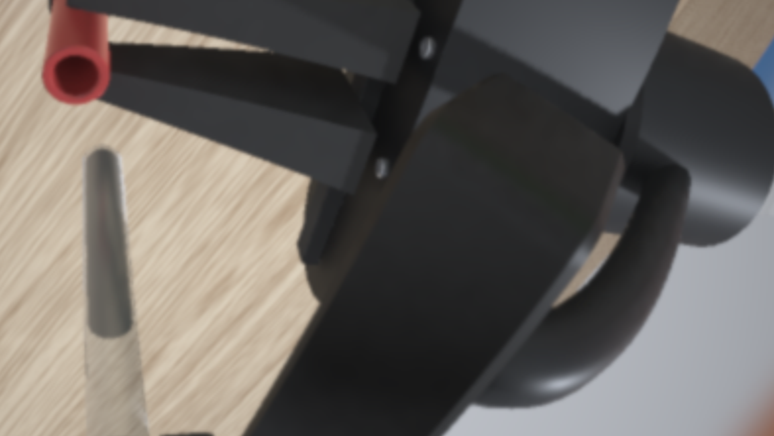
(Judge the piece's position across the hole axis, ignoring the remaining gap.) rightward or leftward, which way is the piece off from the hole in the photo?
rightward

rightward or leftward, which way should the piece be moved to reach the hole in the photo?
leftward

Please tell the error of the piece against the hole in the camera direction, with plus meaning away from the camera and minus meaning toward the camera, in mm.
+19 mm

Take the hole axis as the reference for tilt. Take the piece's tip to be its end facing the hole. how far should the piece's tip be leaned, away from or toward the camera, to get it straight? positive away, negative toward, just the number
-3°

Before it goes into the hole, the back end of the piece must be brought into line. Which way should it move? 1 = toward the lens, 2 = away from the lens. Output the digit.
2

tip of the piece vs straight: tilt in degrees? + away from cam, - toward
+3°
